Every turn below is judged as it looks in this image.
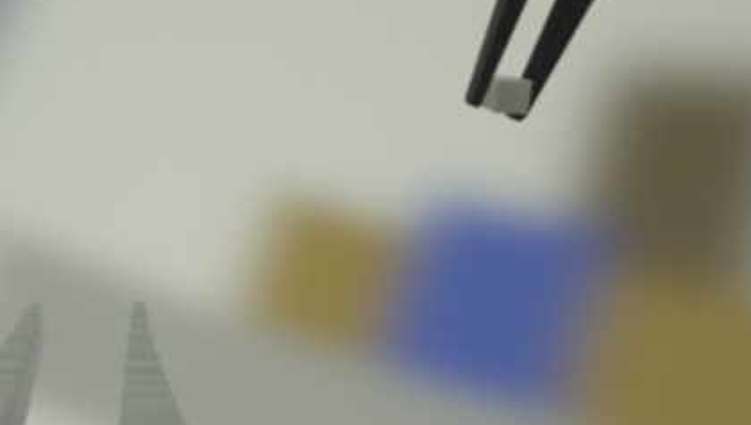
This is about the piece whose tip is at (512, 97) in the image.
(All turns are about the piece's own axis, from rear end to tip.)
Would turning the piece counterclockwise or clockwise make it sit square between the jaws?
Clockwise
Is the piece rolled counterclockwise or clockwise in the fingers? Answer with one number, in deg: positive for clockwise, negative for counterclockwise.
-16
